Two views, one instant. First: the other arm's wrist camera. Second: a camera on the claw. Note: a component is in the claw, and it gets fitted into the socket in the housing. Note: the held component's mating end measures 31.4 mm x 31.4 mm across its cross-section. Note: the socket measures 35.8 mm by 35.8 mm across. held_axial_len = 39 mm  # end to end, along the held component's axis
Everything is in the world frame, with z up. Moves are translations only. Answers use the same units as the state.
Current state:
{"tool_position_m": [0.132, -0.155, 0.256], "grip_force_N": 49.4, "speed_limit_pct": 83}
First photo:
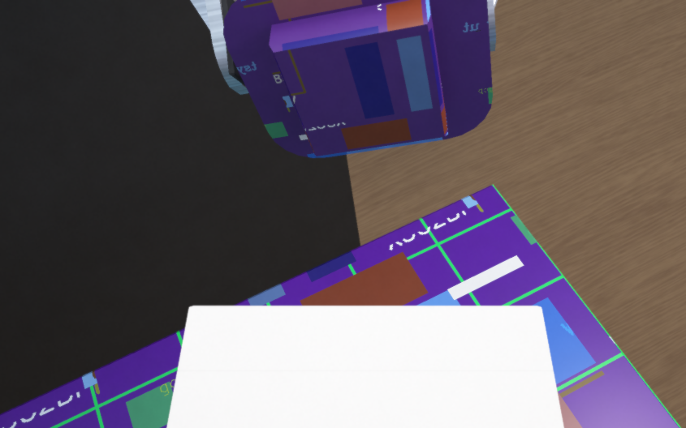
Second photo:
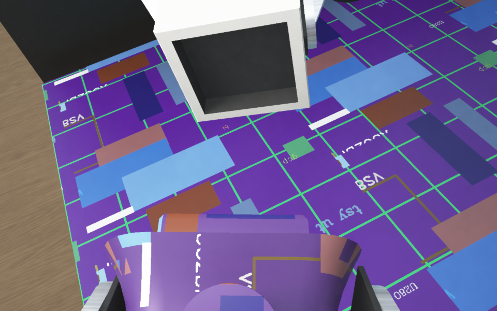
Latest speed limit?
83%
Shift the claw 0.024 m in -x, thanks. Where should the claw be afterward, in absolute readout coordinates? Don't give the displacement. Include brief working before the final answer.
Now at [0.132, -0.155, 0.256]
Move by [-0.024, 0.000, 0.000]
x: 0.132 - 0.024 = 0.108
y: -0.155 + 0.000 = -0.155
z: 0.256 + 0.000 = 0.256
Final answer: [0.108, -0.155, 0.256]
